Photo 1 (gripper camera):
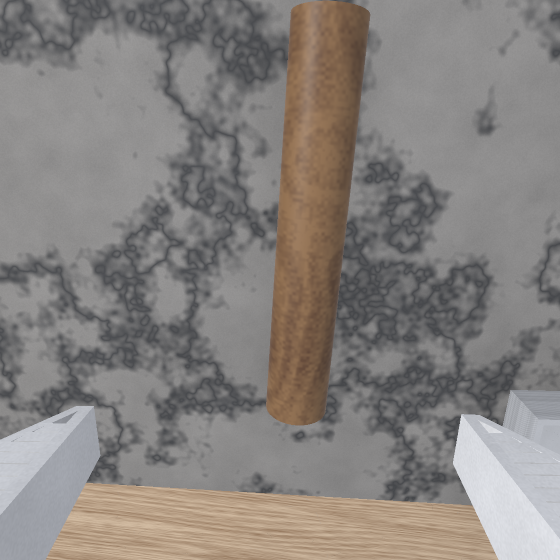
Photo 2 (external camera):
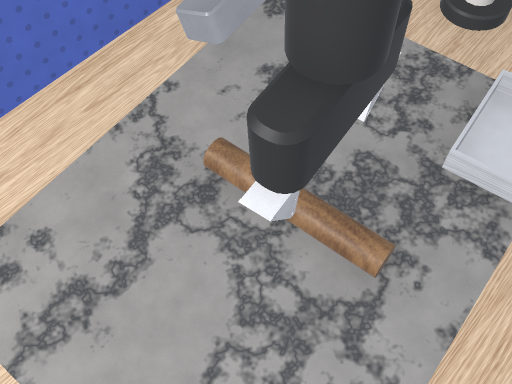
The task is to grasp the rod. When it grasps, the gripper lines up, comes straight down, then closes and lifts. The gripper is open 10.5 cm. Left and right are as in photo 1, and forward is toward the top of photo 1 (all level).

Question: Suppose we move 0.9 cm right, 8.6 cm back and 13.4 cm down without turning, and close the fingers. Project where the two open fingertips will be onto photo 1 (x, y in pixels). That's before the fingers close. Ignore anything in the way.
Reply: (214, 409) and (373, 413)

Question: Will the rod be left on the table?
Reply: Yes

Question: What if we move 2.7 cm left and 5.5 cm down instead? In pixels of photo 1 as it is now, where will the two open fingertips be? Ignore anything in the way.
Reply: (88, 346) and (340, 351)

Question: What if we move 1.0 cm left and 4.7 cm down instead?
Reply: (121, 355) and (384, 361)

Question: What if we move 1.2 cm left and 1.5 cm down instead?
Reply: (79, 401) and (401, 408)

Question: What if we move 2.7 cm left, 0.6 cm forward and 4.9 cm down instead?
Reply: (80, 340) and (342, 346)
